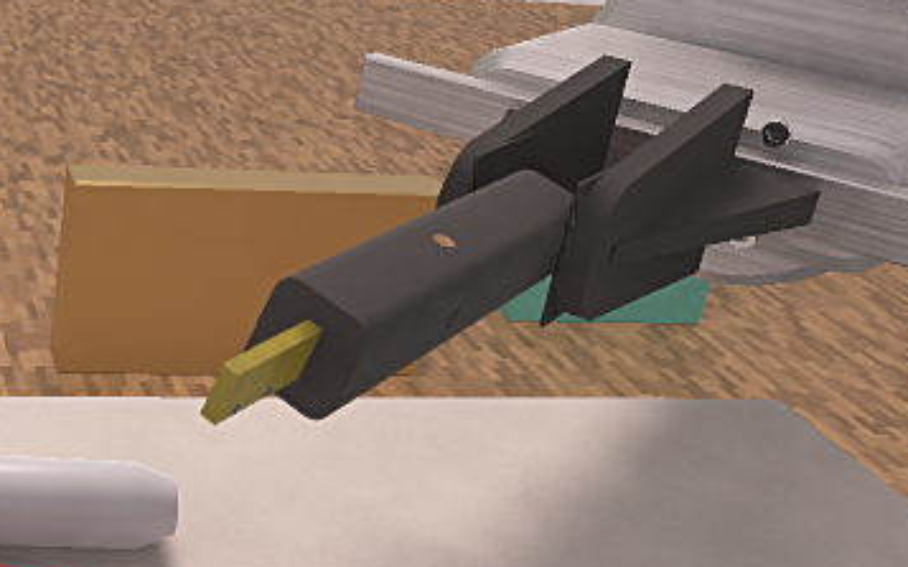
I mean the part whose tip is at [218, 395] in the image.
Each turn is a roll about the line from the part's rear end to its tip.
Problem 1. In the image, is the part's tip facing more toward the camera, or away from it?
toward

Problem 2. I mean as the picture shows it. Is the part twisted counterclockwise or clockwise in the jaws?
clockwise

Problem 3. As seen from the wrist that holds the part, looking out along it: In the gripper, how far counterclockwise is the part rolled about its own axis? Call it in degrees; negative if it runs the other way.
15.4

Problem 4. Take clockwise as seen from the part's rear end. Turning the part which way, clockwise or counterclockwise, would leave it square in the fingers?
clockwise

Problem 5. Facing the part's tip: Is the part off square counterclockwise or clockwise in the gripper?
clockwise
